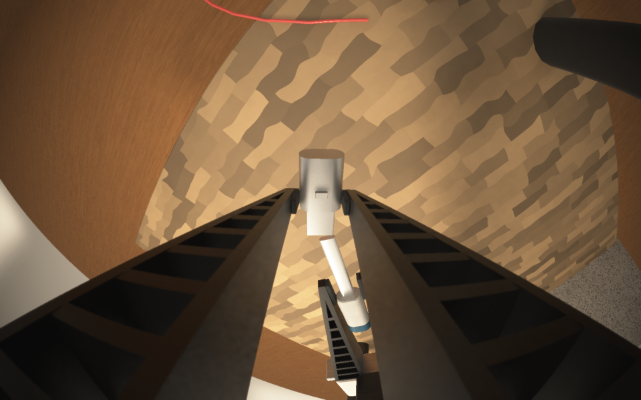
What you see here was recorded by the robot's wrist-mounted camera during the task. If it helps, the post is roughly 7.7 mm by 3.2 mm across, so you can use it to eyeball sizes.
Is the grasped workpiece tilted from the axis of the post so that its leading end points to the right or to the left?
Left
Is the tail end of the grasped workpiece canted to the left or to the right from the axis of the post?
Right
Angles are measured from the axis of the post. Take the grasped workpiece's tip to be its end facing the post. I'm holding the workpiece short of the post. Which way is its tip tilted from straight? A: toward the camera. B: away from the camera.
B
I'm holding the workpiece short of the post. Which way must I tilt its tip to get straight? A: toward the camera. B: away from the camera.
A
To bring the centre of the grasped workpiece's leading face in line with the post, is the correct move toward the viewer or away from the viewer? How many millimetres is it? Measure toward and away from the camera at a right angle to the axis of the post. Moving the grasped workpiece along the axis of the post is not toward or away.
1.0 mm toward
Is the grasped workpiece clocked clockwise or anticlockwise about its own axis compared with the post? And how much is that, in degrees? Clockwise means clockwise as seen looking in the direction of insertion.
2.7 deg anticlockwise
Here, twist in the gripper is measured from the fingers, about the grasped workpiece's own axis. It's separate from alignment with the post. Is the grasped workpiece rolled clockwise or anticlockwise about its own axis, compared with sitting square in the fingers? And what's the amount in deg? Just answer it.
2.7 deg anticlockwise
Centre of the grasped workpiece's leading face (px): [319, 230]
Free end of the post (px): [327, 237]
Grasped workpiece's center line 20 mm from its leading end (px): [320, 193]
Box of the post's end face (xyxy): [319, 234, 334, 241]
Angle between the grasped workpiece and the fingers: 74.1 deg
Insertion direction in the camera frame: [0.29, 0.82, 0.49]
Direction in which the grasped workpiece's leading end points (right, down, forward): [-0.03, 0.84, 0.53]
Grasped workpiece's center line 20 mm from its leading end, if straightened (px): [305, 194]
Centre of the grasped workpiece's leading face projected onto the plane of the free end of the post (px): [322, 238]
